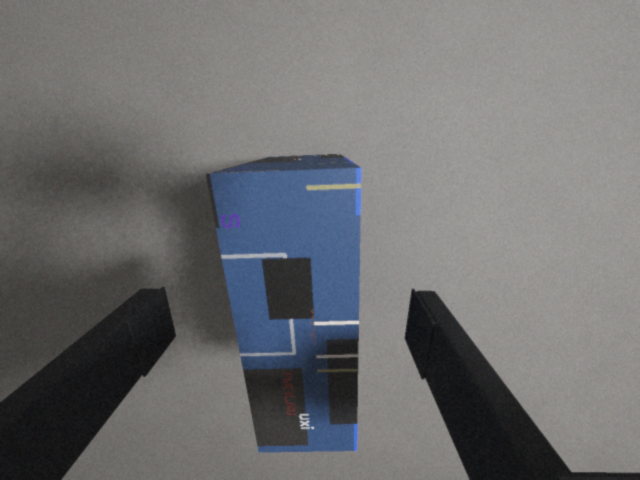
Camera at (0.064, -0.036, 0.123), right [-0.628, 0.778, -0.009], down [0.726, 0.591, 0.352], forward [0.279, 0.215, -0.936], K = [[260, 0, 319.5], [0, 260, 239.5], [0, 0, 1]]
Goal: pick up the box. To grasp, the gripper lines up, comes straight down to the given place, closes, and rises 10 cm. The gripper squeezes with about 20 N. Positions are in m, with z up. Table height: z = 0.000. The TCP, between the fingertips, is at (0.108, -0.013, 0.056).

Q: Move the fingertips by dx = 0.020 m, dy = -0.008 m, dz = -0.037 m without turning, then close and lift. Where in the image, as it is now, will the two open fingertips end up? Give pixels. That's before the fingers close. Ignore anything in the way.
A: (178, 281) and (337, 282)

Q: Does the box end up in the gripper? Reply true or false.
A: false
